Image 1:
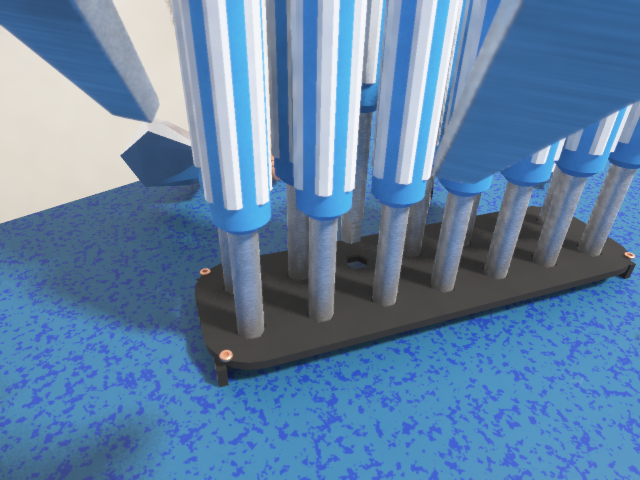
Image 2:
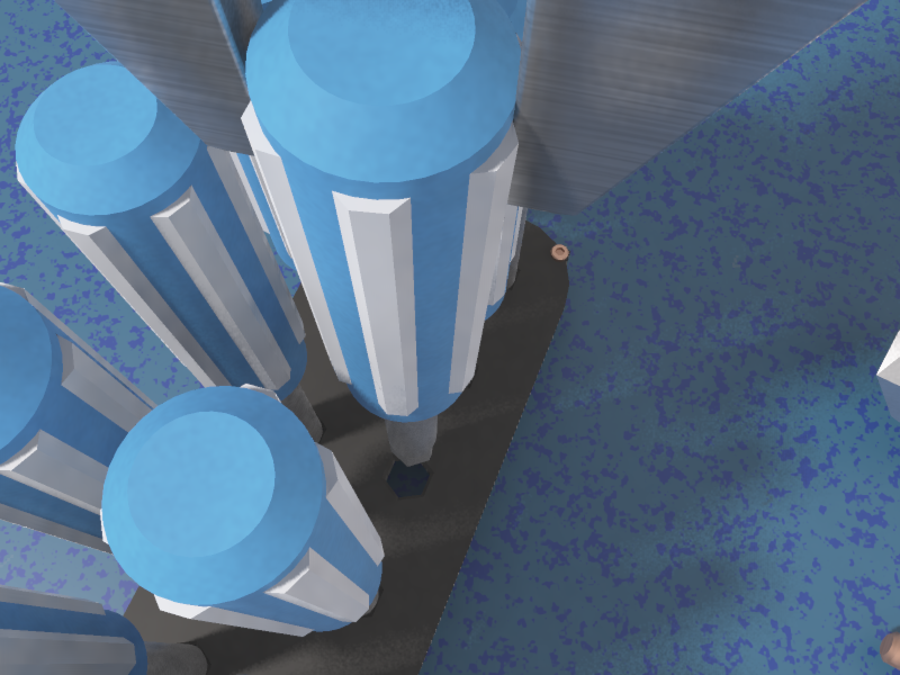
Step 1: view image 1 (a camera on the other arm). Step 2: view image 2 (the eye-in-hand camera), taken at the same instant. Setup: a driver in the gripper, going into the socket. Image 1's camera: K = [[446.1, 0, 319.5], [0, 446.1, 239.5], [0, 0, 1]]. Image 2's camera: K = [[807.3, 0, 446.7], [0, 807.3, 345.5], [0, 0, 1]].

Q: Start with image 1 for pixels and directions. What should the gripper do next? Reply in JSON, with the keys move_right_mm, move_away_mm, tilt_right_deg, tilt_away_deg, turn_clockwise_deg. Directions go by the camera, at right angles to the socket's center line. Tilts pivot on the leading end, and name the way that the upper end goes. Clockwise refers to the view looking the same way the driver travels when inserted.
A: {"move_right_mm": 3.5, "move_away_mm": 1.6, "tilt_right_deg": 0, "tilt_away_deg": -3, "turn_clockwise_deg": 10}
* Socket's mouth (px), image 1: [357, 261]
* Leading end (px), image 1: [350, 239]
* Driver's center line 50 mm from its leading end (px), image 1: [359, 110]
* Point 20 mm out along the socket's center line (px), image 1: [360, 218]
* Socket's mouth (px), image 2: [407, 475]
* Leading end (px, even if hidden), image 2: [413, 445]
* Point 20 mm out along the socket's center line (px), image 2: [402, 452]
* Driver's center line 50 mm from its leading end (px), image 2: [407, 367]
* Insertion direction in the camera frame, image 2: [0.00, 0.36, 0.93]
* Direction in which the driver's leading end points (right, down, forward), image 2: [-0.02, 0.32, 0.95]
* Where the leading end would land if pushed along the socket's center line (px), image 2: [415, 458]
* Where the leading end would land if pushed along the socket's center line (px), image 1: [348, 262]
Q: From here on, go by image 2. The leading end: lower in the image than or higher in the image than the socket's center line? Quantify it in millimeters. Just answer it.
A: Higher, 3.5 mm
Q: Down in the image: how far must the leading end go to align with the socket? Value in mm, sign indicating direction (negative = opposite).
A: 3.5
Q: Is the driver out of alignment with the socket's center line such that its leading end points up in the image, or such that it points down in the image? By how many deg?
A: Up, 2°
